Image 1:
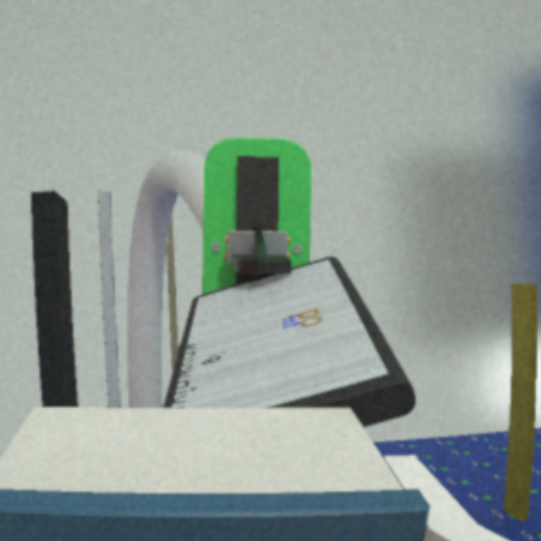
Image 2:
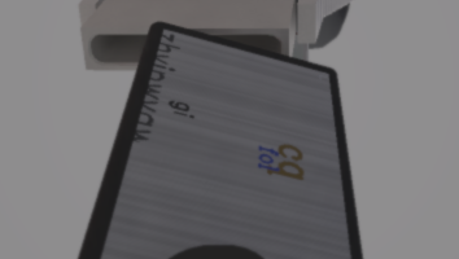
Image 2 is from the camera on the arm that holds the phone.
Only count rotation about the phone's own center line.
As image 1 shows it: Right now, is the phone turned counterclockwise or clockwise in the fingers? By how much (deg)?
19° counterclockwise
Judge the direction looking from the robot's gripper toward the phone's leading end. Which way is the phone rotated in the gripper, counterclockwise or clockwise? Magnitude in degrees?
19° clockwise
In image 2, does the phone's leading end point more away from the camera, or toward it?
away
